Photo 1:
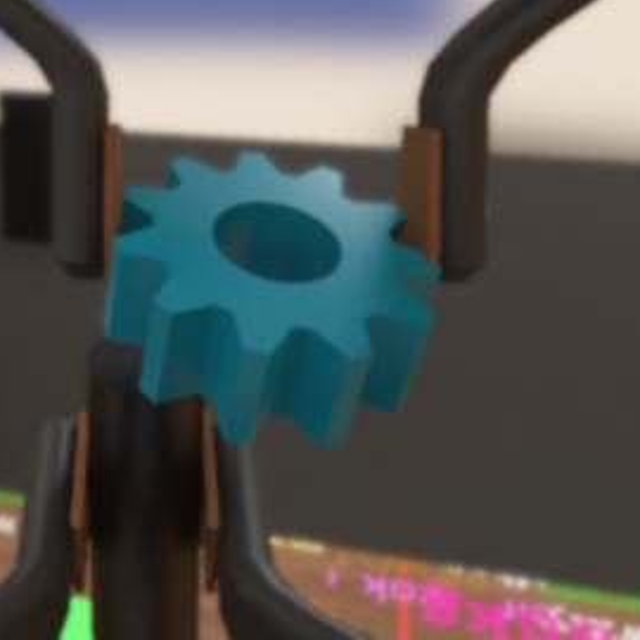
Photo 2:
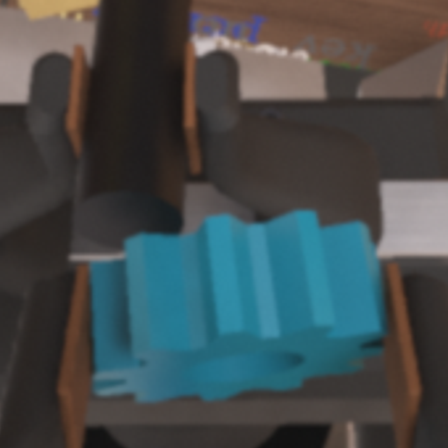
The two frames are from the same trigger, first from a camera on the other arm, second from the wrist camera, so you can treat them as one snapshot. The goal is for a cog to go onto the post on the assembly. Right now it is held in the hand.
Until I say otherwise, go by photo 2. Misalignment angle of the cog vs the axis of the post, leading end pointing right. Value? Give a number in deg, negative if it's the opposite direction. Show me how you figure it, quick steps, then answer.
Leading end at (230,262)
10 mm back along its center line: (243,361)
If it were straight, that would be at (230,355)
The difference has a component of 13.3 px right
At about 9.89 px/mm, that's 13.3 / 9.89 = 1.3 mm
Its back end leans asin(1.3 / 10) = 7° that way, so its leading end points left
Final answer: -7
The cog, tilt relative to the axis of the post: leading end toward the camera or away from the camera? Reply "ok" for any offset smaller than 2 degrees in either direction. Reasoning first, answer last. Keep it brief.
If it were straight, the cog would be seen about 62° from end-on
It's seen about 74° from end-on
Its back end leans 74 - 62 = 12° away from the camera, so its leading end points toward the camera
Final answer: toward
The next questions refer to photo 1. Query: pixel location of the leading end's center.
(257,323)
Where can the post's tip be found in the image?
(145,359)
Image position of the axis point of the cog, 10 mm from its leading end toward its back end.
(275,245)
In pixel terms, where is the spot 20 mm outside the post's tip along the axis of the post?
(146,179)
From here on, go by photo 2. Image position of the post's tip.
(128,222)
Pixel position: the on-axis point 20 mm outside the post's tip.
(113,408)
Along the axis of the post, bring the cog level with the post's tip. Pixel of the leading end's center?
(230,224)
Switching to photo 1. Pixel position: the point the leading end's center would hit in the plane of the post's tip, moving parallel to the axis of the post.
(255,363)
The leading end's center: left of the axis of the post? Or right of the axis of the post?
right
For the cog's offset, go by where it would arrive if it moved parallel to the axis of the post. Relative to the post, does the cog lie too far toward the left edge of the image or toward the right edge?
It lies too far toward the right edge.
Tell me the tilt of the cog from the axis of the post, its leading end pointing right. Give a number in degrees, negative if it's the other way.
-8
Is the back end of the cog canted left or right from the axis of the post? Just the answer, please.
right
